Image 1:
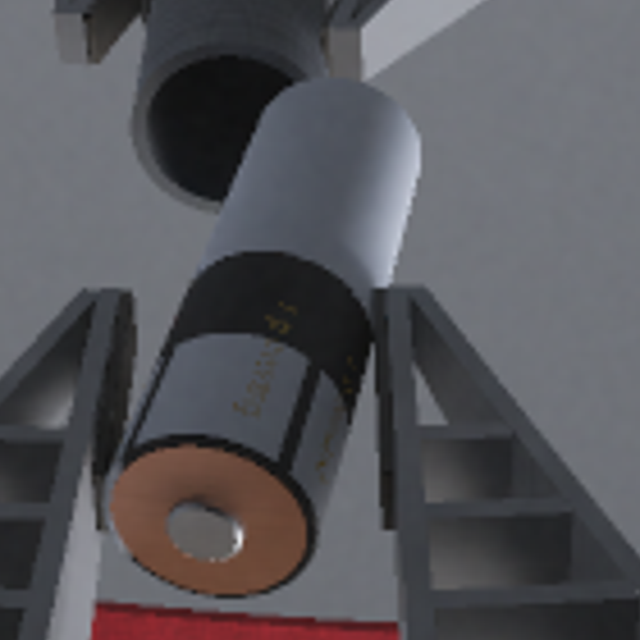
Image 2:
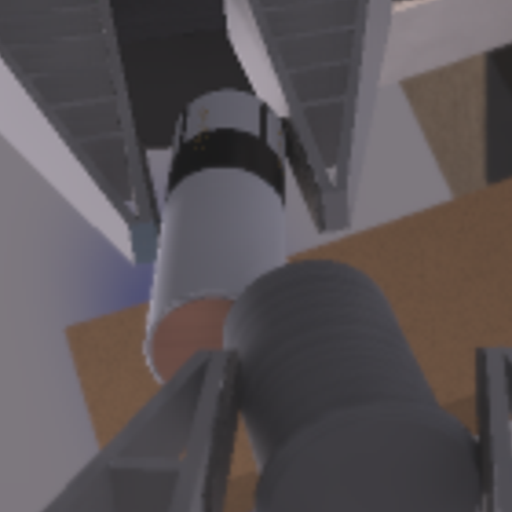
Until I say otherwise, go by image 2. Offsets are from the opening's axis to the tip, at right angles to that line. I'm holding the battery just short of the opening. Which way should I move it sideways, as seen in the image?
Right.
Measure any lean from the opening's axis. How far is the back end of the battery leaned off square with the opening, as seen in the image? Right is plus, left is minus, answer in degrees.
10°
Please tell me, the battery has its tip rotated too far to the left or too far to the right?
Too far to the left.
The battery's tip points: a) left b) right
a
